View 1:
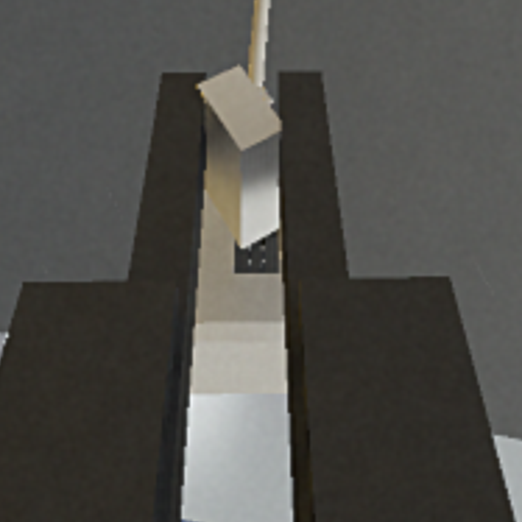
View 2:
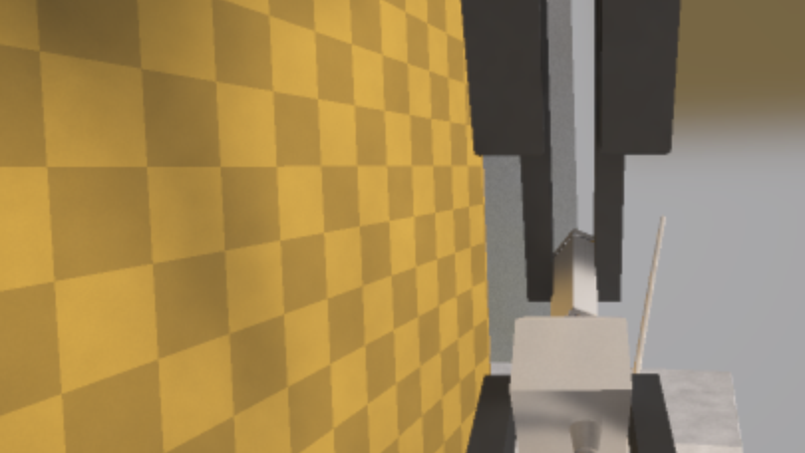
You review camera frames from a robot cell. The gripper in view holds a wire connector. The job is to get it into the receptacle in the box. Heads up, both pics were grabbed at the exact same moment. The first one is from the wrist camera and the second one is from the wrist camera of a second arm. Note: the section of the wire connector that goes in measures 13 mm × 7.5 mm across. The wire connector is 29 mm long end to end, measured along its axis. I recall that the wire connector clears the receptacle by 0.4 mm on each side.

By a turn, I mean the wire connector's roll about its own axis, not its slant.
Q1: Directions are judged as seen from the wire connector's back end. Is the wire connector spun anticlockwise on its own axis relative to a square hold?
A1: Yes

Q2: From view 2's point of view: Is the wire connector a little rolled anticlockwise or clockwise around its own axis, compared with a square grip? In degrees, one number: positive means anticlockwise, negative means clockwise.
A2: -30

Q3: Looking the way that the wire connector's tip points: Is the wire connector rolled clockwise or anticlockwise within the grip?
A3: Anticlockwise

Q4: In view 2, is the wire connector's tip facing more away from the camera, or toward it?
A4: Toward
